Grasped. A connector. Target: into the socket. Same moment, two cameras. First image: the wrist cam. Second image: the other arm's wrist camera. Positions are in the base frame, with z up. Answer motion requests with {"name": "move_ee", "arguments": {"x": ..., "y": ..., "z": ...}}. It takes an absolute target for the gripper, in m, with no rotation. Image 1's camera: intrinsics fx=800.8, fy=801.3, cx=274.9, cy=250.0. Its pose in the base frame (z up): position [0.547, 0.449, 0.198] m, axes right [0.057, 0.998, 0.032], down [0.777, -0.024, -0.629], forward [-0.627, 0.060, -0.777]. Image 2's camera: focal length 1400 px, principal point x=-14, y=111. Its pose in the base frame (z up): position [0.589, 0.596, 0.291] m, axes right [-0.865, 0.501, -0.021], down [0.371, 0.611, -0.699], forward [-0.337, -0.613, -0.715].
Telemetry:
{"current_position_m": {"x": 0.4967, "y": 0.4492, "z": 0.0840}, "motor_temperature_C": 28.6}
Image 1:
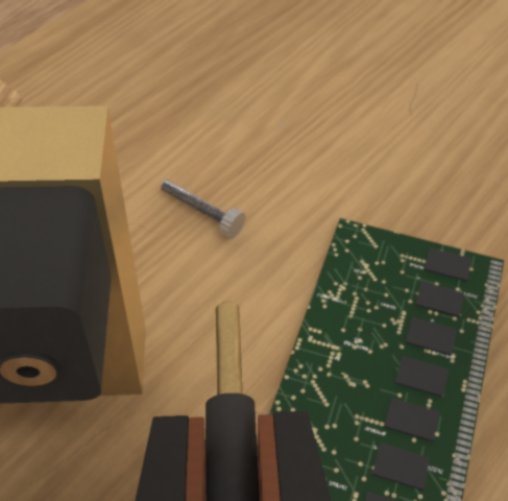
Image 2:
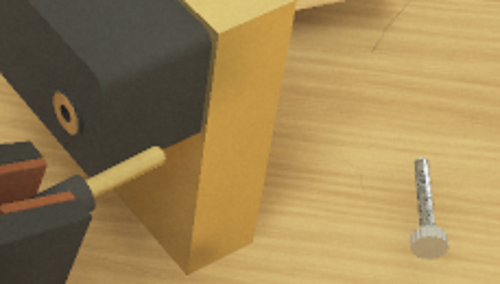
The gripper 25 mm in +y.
{"name": "move_ee", "arguments": {"x": 0.4967, "y": 0.4742, "z": 0.0840}}
